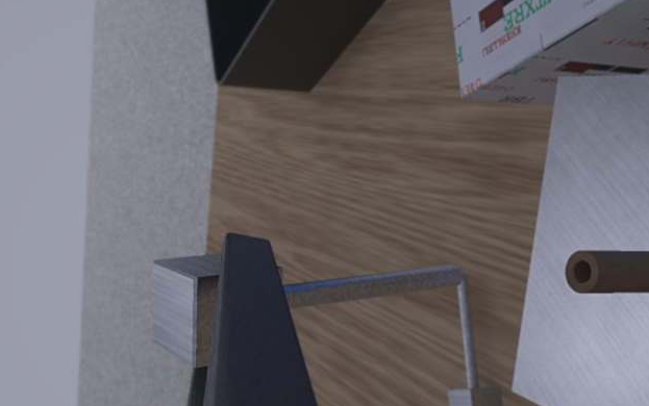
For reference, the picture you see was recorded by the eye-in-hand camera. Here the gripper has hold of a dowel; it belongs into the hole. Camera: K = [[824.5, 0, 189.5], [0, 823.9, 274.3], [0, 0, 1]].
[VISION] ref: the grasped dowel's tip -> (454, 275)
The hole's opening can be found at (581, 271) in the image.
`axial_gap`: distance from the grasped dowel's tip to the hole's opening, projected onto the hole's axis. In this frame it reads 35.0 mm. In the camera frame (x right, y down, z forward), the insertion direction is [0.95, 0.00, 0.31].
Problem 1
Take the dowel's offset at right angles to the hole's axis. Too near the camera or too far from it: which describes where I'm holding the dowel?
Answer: Too far from it.
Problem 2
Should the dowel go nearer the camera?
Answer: Yes
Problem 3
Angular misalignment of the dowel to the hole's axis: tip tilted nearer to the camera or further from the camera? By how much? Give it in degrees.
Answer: Further, 10.7 degrees
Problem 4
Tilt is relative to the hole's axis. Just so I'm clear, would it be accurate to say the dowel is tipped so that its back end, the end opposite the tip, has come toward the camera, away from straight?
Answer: Yes
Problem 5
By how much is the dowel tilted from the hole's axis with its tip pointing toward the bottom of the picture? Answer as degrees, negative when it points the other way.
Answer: -5.4
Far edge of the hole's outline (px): (572, 271)
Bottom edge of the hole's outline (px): (581, 283)
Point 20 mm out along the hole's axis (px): (511, 271)
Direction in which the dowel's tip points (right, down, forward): [0.87, -0.09, 0.48]
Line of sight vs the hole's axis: 46.4 degrees
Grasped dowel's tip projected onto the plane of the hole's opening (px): (579, 275)
